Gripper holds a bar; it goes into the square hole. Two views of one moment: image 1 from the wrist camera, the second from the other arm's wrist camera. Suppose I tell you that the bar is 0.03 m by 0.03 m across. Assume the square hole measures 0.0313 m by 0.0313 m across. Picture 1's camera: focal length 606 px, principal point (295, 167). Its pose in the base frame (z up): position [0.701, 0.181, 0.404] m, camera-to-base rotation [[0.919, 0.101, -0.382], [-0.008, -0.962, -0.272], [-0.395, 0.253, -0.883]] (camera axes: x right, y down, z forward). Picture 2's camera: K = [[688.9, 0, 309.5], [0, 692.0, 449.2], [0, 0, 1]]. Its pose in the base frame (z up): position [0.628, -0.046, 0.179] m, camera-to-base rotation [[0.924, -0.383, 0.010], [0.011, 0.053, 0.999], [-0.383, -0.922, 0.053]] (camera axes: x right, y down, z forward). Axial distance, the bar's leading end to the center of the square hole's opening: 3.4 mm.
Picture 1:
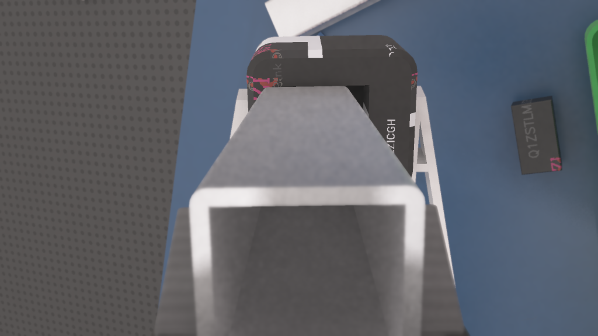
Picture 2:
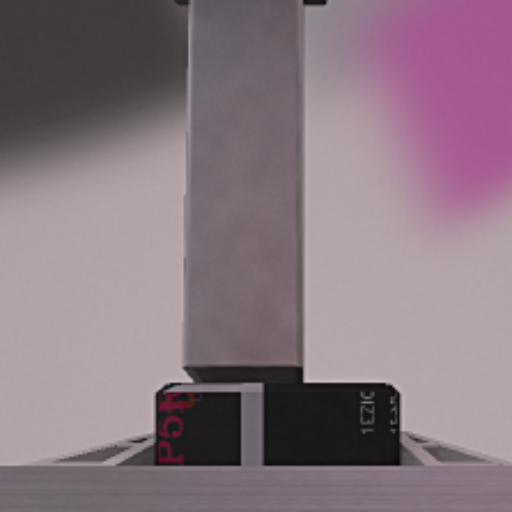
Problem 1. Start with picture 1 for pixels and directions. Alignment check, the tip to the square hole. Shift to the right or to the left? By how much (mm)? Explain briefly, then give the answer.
Tip at (306, 129), square hole at (324, 129)
Gap along the axis ≈ 3.4 mm
Pushed straight in, it lands at (306, 127)
Its miss has a component of 17.8 px to the left
Scale that way ≈ 2.83 px/mm
Offset = 17.8 / 2.83 = 6.3 mm
Final answer: right, 6.3 mm
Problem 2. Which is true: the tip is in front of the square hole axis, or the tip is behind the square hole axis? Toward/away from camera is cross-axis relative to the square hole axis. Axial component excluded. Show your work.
Picture 1: tip at (306, 129), square hole at (324, 129)
Picture 2: tip at (247, 378), square hole at (270, 390)
Let g be the gap along the axis, d the offset away from picture 1's camera, and s the offset to the right in picture 1
s ≈ -6.3 mm
In picture 1 it looks -0.7 mm out along the axis: 0.27 g + 0.96 d + 0.05 s = -0.7
In picture 2 it looks 3.3 mm out along the axis: 1.0 g + 0.08 d = 3.3
Solving: g = 3.4 mm, d = -1.4 mm
Final answer: in front
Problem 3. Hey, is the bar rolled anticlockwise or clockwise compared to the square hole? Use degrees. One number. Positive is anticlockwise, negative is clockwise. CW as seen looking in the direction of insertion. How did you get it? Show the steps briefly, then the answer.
Across its tip, its midline runs from (262, 130) to (349, 129)
Matched to the square hole, that would run from (262, 130) to (349, 129)
So it's rolled about 0°
Final answer: 0
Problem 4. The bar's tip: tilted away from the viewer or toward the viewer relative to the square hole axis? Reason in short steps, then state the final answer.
Tip at (306, 129)
50 mm back along its center line: (306, 160)
If it were straight, that would be at (306, 179)
The difference has a component of 18.4 px toward the viewer
At about 3.51 px/mm, that's 18.4 / 3.51 = 5.2 mm
Its rear end leans asin(5.2 / 50) = 6° that way, so its tip points away from the viewer
Final answer: away
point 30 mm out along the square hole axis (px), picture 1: (327, 155)
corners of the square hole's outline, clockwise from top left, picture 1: (278, 86), (369, 85), (367, 170), (280, 172)
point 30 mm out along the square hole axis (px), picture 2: (270, 277)
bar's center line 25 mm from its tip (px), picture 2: (247, 287)
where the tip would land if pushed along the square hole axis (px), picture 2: (247, 391)
